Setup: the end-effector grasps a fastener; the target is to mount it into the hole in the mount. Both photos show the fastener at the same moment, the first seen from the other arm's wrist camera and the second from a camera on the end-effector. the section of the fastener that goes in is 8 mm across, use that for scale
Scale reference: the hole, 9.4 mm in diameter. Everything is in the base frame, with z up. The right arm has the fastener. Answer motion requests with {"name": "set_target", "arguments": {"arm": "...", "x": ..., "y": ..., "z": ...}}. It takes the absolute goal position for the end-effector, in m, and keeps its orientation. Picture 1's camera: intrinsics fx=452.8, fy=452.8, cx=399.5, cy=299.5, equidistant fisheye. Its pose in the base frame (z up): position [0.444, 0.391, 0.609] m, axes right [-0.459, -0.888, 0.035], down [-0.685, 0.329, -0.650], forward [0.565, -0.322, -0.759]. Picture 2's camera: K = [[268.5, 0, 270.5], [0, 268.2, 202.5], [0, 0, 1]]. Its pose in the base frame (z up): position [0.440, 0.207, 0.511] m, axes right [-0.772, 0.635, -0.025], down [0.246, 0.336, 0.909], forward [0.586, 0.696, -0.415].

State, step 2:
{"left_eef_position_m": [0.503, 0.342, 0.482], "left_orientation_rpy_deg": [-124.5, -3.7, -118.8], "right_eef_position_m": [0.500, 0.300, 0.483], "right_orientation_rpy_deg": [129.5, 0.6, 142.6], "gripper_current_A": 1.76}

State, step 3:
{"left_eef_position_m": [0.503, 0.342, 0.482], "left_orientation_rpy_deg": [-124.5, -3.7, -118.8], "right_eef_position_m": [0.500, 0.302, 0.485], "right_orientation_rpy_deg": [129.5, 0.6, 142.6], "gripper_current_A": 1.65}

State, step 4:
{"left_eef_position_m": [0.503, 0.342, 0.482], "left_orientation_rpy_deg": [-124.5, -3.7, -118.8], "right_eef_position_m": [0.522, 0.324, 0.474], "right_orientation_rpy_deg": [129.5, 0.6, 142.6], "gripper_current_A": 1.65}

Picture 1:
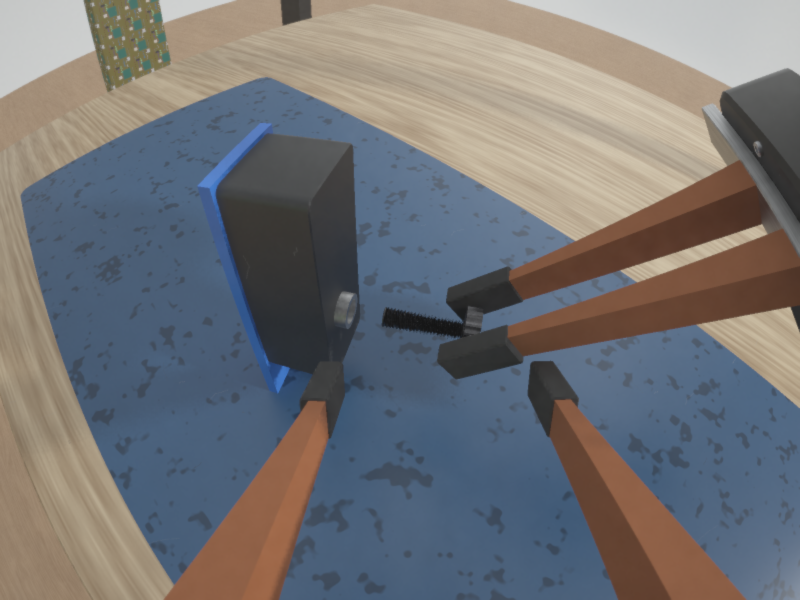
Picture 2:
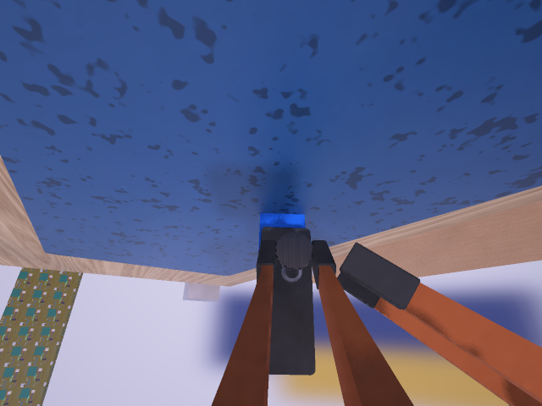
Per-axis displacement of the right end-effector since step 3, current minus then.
[0.022, 0.022, -0.011]
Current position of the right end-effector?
[0.522, 0.324, 0.474]
